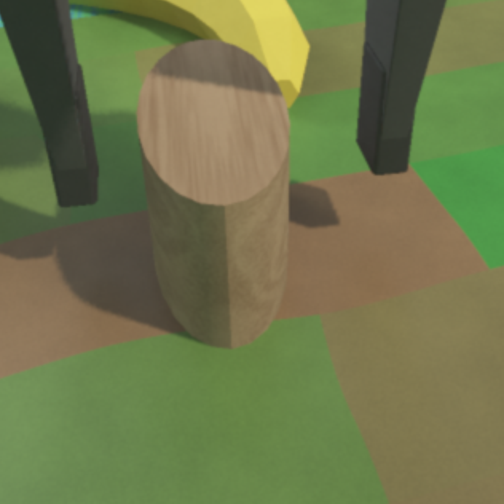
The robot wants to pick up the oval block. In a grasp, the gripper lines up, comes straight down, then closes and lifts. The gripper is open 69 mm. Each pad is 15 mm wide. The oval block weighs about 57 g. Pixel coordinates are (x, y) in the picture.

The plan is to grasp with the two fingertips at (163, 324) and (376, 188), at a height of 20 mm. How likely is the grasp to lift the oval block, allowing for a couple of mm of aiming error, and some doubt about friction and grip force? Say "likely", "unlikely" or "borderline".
borderline
